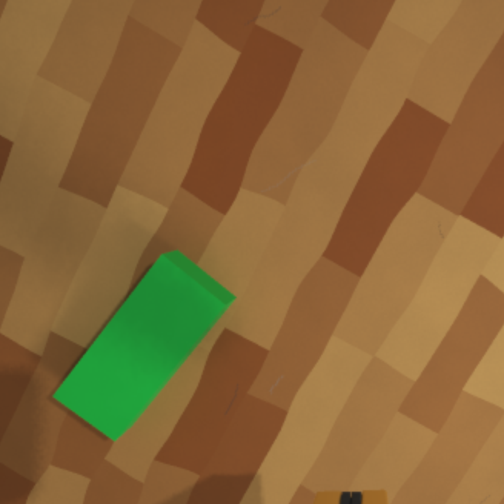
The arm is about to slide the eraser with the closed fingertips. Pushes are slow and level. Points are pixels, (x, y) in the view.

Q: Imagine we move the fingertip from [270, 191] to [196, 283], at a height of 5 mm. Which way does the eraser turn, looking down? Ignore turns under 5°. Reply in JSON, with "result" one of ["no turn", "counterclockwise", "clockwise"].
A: {"result": "no turn"}
